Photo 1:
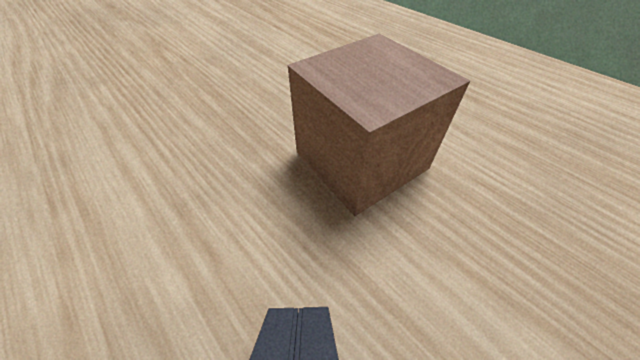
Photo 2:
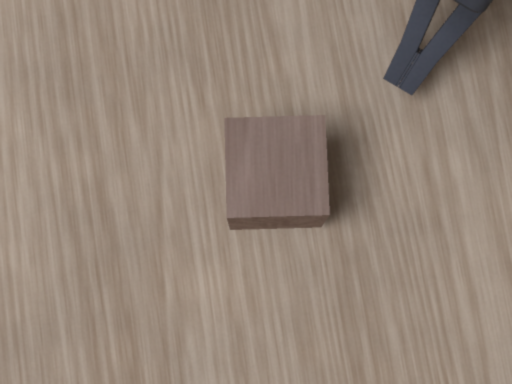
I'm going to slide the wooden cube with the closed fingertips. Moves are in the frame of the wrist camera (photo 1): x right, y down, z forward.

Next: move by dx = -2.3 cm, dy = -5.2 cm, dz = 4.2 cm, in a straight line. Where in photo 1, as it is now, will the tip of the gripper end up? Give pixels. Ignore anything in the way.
(255, 163)

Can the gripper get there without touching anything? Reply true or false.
true

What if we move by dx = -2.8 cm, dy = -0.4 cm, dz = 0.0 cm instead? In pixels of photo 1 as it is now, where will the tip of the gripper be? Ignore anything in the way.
(209, 308)
